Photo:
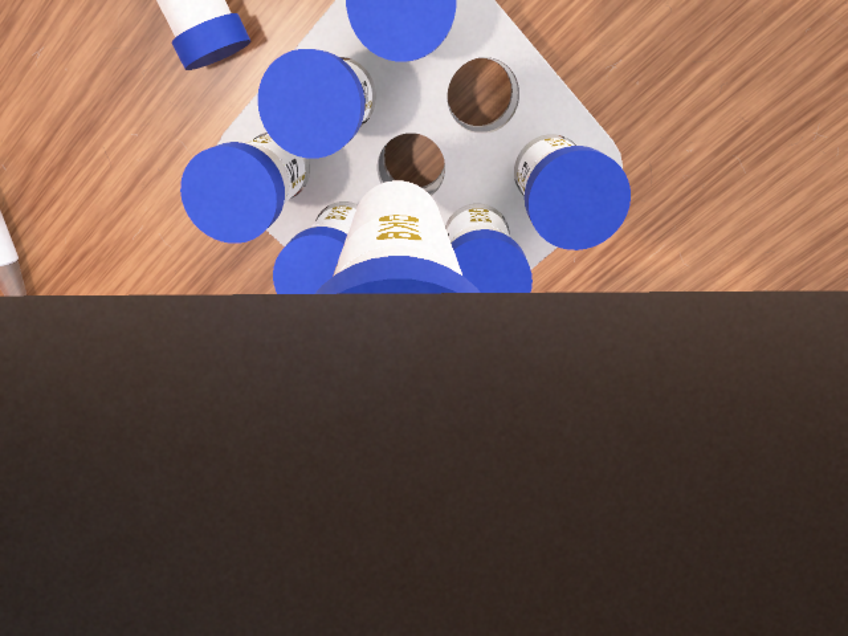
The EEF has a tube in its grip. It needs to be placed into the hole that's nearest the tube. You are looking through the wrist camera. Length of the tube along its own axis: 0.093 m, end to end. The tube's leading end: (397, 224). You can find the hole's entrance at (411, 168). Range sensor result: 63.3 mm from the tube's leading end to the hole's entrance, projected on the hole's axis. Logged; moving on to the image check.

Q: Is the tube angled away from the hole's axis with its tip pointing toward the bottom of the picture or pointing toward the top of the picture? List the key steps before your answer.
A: Tip at (397, 224)
50 mm back along its center line: (397, 280)
If it were straight, that would be at (377, 291)
The difference has a component of 10.9 px toward the top of the picture
At about 5.18 px/mm, that's 10.9 / 5.18 = 2.1 mm
Its tail end leans asin(2.1 / 50) = 2° that way, so its tip points toward the bottom of the picture
So: down

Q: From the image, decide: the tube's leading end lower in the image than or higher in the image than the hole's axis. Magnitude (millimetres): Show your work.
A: Tip at (397, 224), hole at (411, 168)
Gap along the axis ≈ 63.3 mm
Pushed straight in, it lands at (410, 180)
Its miss has a component of 12.1 px toward the bottom of the picture
Scale that way ≈ 2.87 px/mm
Offset = 12.1 / 2.87 = 4.2 mm
So: 4.2 mm lower

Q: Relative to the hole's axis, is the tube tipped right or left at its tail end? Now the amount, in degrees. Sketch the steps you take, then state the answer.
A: Tip at (397, 224)
50 mm back along its center line: (397, 280)
If it were straight, that would be at (377, 291)
The difference has a component of 20.6 px right
At about 5.49 px/mm, that's 20.6 / 5.49 = 3.8 mm
Its tail end leans asin(3.8 / 50) = 4° that way, so its tip points left
So: 4 degrees right

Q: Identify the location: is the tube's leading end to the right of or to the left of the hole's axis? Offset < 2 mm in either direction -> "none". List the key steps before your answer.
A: Tip at (397, 224), hole at (411, 168)
Gap along the axis ≈ 63.3 mm
Pushed straight in, it lands at (410, 180)
Its miss has a component of 0.6 px left
Scale that way ≈ 2.82 px/mm
Offset = 0.6 / 2.82 = 0.2 mm
So: none
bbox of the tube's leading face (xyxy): [358, 185, 436, 262]
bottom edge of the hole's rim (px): (410, 202)
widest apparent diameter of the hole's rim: 70 px
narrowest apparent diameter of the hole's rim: 68 px
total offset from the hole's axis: 4.2 mm
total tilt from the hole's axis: 5 degrees
